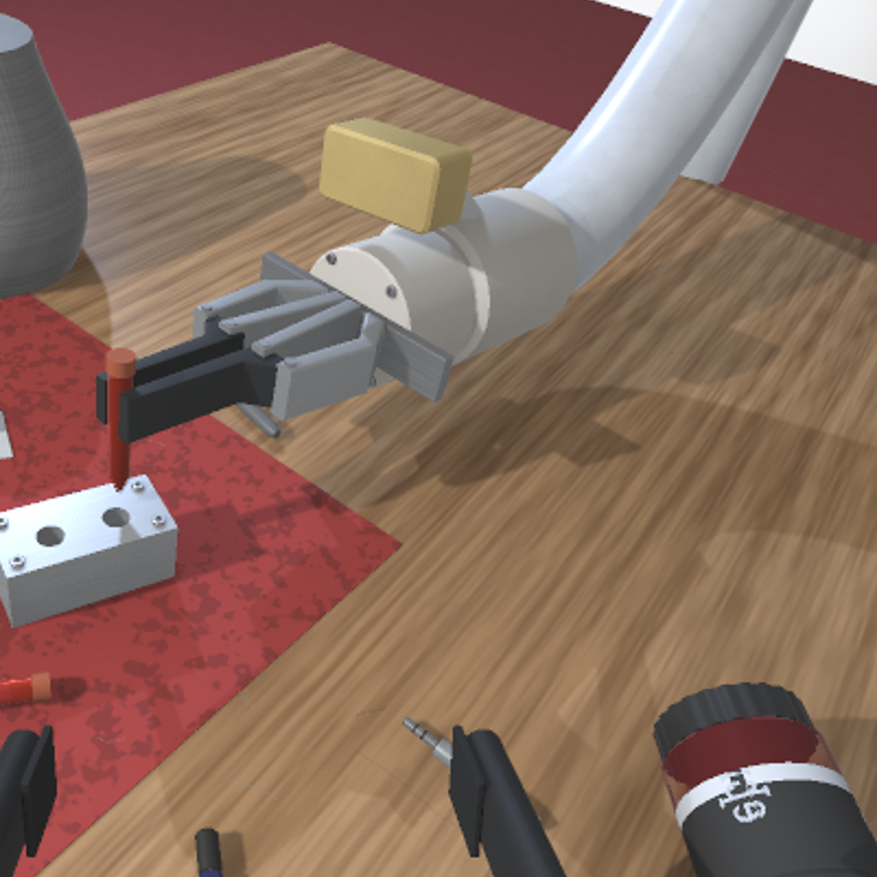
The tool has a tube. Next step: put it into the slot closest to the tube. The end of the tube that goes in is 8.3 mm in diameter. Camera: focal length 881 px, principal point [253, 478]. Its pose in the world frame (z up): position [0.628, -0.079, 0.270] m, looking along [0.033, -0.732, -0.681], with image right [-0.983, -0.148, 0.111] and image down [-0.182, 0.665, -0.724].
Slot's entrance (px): [116, 517]
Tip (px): [119, 491]
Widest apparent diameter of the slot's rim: 28 px
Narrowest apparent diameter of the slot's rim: 20 px
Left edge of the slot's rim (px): [102, 517]
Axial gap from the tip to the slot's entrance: 6 mm
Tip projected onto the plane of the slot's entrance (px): [119, 502]
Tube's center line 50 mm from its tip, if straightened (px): [120, 386]
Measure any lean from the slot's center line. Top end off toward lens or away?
away
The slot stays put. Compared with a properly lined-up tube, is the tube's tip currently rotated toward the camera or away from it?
The tip is rotated 4° toward the camera.
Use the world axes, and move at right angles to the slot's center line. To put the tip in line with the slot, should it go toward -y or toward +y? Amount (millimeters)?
+y, 8 mm
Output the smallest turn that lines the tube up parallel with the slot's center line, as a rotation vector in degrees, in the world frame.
[-4, -1, 0]
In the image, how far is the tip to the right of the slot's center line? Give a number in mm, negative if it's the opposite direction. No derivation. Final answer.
1
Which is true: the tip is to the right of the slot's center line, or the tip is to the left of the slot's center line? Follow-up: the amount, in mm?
Right, 1 mm
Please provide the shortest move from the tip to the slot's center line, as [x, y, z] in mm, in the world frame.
[-0.9, 7.7, 0.0]
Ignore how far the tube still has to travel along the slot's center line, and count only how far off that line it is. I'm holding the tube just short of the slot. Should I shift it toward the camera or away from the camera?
I should shift it toward the camera.
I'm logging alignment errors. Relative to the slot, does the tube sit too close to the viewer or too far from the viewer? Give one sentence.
It sits too far from the viewer.
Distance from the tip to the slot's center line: 8 mm
